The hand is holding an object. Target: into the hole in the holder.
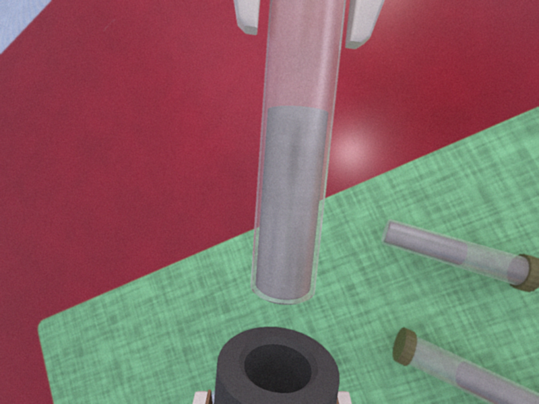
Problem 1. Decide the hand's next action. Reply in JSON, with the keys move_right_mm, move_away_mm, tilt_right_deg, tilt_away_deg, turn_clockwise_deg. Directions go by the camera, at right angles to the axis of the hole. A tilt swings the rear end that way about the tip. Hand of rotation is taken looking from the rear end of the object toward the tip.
{"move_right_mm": 1.3, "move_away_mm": -5.2, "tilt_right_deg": 1, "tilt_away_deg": 2, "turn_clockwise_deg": 0}
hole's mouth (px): [278, 360]
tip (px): [282, 289]
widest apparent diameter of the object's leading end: 58 px
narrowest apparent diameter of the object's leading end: 27 px
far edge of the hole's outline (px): [280, 340]
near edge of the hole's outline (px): [275, 387]
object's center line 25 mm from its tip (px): [288, 218]
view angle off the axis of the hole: 53.1°
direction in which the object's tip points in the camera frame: [-0.08, 0.99, 0.15]
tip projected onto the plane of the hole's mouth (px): [275, 350]
